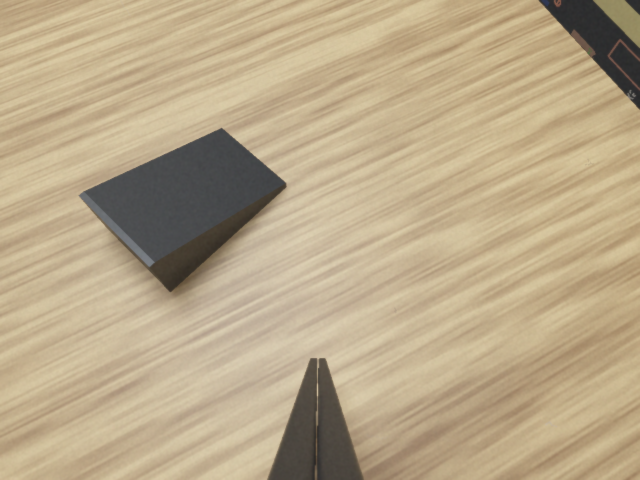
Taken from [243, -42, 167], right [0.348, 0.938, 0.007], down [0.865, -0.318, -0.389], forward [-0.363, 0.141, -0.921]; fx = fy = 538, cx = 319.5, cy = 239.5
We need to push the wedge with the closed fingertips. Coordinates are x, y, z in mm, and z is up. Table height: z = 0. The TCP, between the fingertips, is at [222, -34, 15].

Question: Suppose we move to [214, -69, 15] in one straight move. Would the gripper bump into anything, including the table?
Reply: No.

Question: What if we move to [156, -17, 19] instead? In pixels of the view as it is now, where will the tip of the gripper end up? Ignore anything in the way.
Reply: [297, 159]

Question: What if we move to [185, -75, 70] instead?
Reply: [55, 228]

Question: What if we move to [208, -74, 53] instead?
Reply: [114, 357]

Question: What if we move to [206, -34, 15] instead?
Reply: [298, 326]

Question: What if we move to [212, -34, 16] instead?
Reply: [305, 345]
